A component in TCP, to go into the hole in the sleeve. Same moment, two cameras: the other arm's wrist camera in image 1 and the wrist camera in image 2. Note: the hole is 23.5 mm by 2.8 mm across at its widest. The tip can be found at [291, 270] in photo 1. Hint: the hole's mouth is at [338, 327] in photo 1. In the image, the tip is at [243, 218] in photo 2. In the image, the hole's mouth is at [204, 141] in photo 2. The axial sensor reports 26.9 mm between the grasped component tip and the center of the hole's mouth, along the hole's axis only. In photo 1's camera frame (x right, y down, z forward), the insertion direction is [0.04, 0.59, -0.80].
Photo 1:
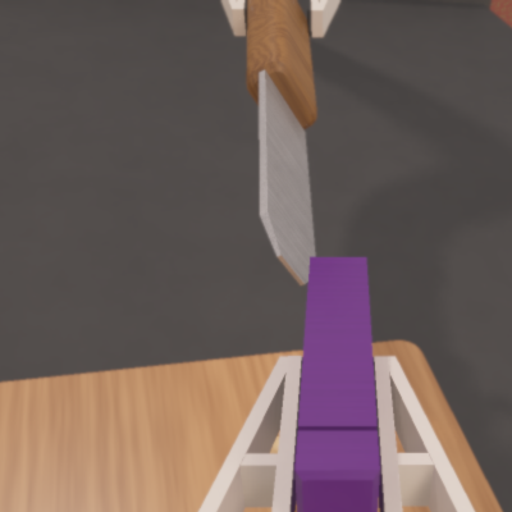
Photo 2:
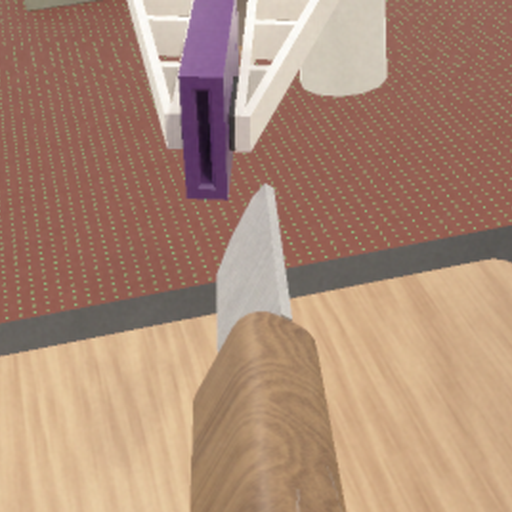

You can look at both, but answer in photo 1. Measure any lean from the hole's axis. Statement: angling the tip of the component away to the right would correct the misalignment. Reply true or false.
false

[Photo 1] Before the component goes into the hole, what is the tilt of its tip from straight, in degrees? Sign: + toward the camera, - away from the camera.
-12°

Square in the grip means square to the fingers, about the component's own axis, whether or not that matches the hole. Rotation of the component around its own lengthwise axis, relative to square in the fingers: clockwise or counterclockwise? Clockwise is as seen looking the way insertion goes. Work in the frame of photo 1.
Clockwise

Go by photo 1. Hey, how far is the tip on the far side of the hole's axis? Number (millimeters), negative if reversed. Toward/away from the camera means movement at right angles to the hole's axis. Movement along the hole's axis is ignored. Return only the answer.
4

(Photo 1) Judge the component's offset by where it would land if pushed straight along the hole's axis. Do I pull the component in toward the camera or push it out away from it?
Pull it in toward the camera, 4 mm.

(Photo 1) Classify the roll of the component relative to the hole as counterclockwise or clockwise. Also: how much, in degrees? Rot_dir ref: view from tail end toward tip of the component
28° clockwise
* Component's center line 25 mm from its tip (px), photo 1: [287, 202]
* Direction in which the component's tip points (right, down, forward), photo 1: [0.11, 0.76, -0.65]
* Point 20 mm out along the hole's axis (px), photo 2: [197, 187]
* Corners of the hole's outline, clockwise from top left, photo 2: [195, 92], [207, 92], [212, 186], [200, 186]
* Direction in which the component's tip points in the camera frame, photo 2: [-0.09, -0.59, 0.80]
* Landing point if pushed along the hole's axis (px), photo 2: [249, 155]
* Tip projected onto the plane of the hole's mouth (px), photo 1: [283, 340]

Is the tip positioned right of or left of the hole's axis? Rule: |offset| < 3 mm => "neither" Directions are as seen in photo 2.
Right

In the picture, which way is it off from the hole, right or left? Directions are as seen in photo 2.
right

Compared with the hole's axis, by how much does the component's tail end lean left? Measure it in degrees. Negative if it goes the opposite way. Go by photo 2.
-3

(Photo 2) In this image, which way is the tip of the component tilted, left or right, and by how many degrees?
Left, 3 degrees
